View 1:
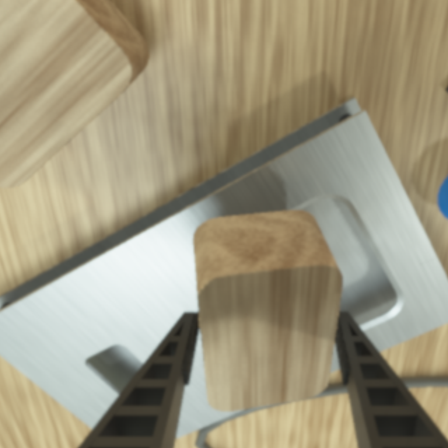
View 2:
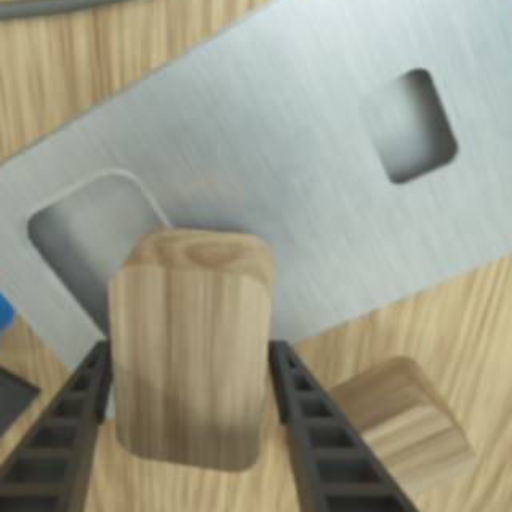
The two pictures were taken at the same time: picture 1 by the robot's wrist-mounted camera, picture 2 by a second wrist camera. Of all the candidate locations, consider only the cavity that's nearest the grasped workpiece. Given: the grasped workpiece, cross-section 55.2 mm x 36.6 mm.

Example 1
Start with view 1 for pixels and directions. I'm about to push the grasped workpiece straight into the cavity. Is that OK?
No. Tilt the grasped workpiece's back end 7° left and 6° to the near side, pivoting on its leading end. Twist it 30° counterclockwise, as seen from its back end. Move the grasped workpiece 22.8 mm right and 11.2 mm to the far side. Then push it straight in.
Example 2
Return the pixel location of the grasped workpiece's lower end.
(256, 284)
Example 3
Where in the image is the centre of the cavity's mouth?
(325, 277)
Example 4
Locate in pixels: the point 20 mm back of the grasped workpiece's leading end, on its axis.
(268, 335)
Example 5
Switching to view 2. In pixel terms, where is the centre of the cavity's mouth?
(122, 272)
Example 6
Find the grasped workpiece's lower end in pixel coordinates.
(202, 322)
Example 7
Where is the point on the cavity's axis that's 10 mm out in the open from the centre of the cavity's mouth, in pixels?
(116, 291)
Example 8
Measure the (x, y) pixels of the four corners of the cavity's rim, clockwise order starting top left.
(13, 225), (123, 164), (224, 315), (121, 361)
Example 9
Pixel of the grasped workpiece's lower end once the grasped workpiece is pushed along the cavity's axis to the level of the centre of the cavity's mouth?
(203, 296)
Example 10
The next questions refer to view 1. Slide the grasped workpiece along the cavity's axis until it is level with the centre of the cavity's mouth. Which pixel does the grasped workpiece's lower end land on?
(255, 261)
